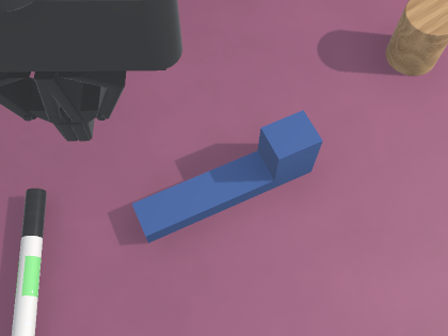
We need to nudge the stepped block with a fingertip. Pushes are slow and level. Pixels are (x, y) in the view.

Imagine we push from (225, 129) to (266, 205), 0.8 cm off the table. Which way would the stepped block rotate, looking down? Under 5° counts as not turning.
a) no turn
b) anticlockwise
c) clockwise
c
